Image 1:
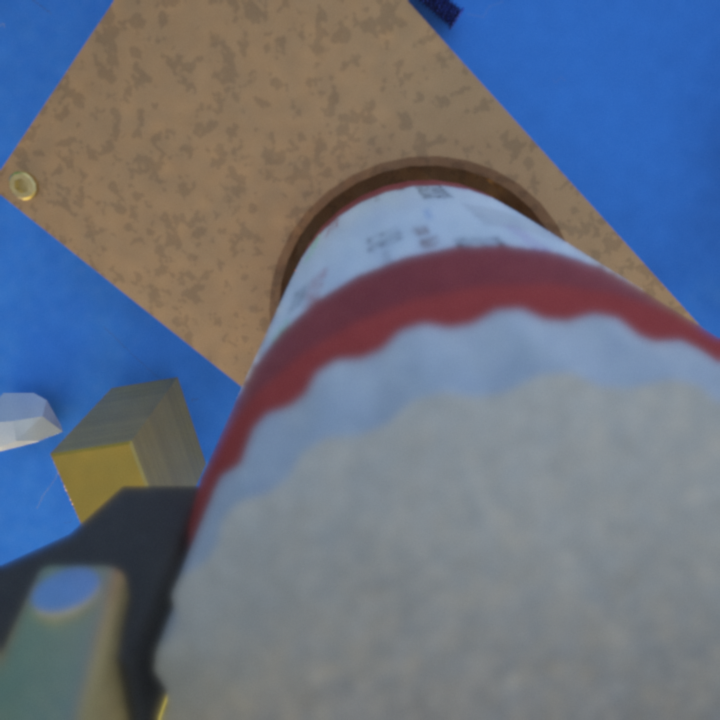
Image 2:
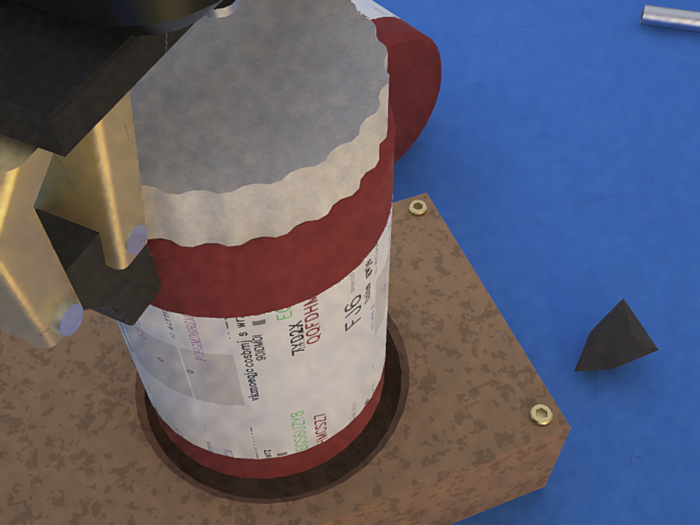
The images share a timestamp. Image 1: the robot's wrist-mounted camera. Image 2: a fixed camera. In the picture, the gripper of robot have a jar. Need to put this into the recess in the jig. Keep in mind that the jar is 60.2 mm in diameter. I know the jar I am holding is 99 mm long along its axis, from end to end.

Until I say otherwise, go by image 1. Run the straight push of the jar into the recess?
Yes. It's lined up and straight, so slide it straight in.
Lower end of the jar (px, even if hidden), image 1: [420, 314]
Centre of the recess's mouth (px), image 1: [422, 317]
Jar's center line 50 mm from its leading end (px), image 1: [448, 416]
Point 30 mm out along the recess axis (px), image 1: [437, 368]
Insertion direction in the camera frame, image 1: [0.01, -0.38, 0.93]
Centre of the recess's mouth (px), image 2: [272, 371]
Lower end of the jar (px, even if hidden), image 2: [268, 371]
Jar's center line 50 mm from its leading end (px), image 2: [248, 251]
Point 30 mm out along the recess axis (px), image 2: [261, 305]
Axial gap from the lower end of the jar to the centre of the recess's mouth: 0.2 mm
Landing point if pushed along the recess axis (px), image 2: [268, 372]
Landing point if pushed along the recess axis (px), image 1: [420, 314]
